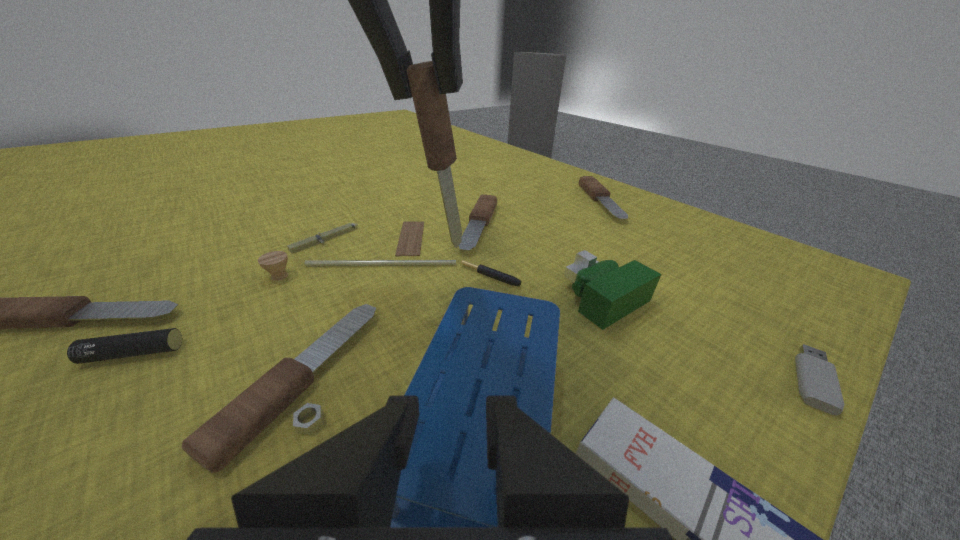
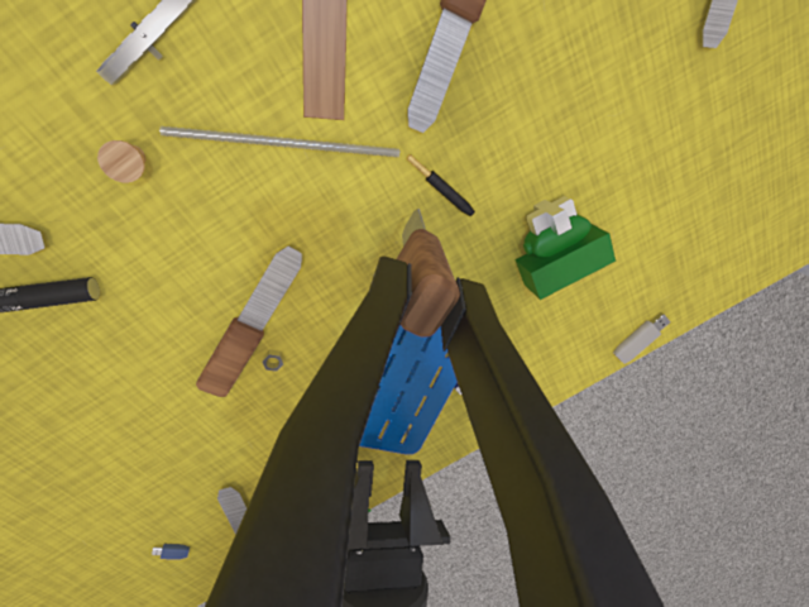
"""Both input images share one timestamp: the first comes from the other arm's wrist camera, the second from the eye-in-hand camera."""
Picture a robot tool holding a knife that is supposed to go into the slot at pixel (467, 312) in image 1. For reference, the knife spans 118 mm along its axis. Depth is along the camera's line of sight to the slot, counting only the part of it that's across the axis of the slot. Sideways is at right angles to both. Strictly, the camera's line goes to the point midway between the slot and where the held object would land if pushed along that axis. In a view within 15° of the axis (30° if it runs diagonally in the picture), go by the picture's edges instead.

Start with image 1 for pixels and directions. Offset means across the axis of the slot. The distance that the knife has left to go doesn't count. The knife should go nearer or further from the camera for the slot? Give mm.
Nearer, 74.5 mm.
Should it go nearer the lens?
Yes
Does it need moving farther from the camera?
No.
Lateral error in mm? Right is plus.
-5.6 mm
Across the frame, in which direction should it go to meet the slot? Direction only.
right
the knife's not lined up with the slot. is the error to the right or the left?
to the left
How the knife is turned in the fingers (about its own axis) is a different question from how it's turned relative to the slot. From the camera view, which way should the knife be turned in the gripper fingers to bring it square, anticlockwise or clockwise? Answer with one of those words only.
anticlockwise
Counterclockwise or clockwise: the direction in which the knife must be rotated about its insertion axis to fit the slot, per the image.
counterclockwise
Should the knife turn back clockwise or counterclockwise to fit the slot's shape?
counterclockwise
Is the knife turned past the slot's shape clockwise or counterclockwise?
clockwise
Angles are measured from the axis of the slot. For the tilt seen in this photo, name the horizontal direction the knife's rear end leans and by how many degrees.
Left, 9°
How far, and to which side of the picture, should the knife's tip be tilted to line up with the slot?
9° to the left
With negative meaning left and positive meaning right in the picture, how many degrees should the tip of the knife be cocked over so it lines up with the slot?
-9°
